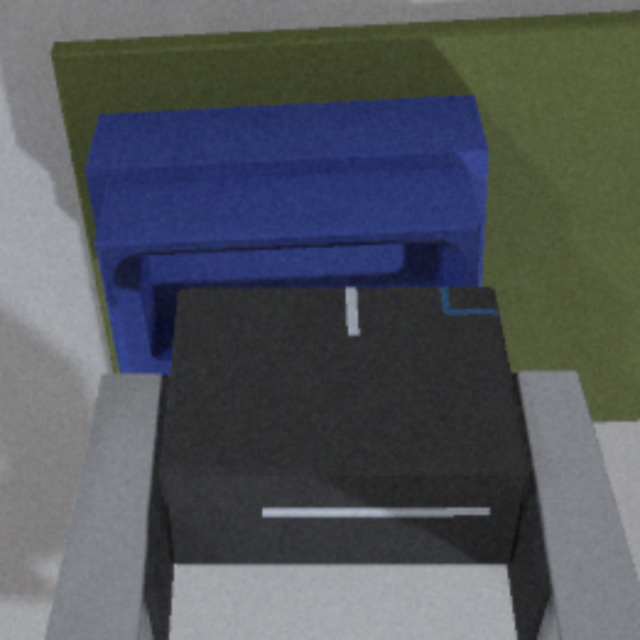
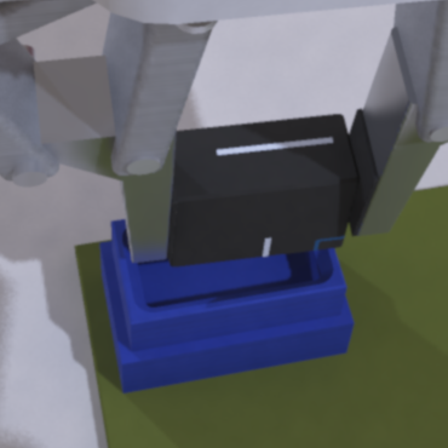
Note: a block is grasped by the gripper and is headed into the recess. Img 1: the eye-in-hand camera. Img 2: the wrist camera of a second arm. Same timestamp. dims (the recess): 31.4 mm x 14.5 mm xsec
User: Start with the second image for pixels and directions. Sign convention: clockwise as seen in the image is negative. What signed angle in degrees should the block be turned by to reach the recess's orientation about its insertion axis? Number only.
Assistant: 3
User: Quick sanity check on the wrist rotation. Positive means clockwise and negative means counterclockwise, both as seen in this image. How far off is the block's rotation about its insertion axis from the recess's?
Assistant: 3°
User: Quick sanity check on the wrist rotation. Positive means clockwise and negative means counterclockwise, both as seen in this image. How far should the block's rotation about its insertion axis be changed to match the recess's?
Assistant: -3°
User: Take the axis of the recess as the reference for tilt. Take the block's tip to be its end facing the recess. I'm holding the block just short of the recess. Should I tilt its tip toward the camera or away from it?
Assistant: Toward the camera.
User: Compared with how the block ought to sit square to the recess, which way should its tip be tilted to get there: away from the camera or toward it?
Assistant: Toward it
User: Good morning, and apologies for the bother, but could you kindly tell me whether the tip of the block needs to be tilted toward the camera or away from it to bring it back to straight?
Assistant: Toward
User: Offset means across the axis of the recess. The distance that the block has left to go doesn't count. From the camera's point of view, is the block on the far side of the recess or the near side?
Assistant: The far side
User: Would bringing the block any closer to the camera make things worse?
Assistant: No
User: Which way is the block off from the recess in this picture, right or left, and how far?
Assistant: Right, 4 mm
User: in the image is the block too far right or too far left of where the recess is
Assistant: too far right
